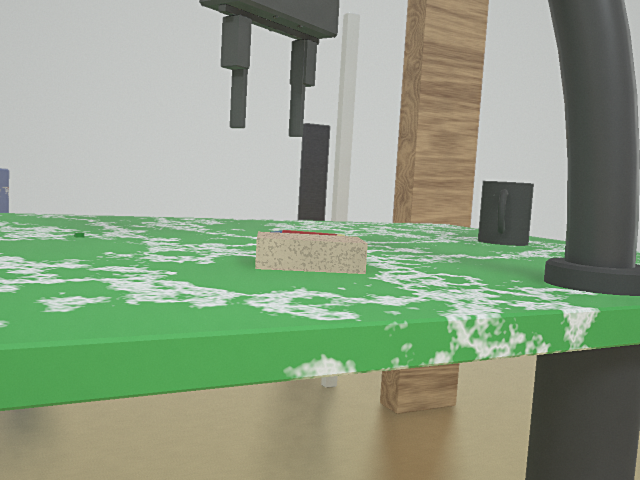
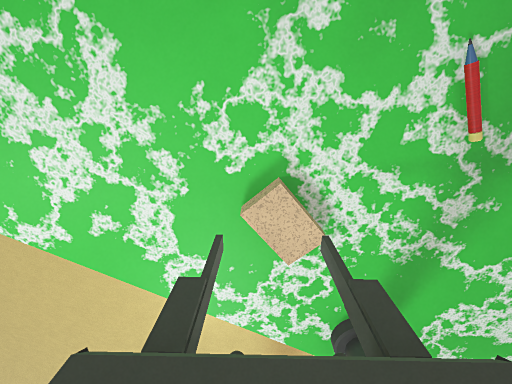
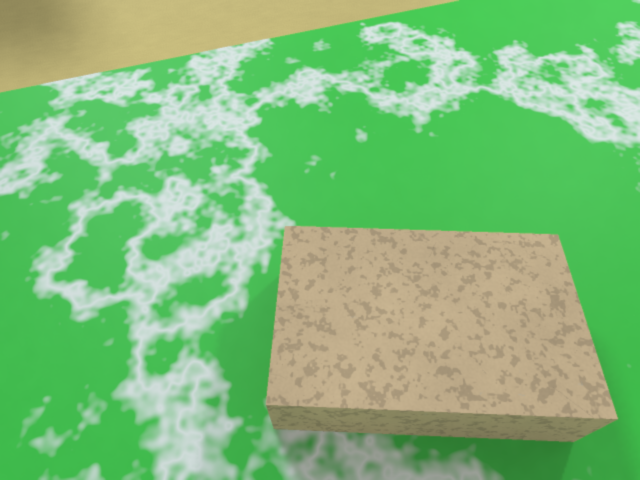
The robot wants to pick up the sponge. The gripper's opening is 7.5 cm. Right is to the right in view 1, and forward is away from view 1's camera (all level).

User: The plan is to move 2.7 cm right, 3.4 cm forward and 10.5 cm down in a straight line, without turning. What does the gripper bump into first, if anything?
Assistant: The sponge
